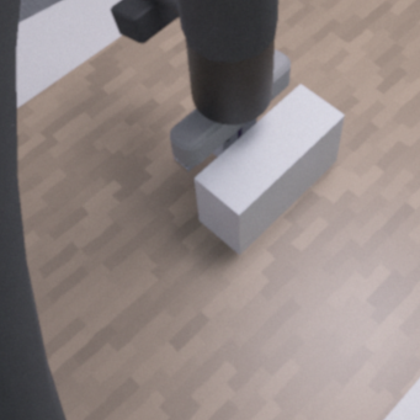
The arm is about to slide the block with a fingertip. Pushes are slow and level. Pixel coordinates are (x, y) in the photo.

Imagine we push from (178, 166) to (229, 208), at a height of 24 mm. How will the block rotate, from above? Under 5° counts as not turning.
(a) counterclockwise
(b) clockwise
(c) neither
a
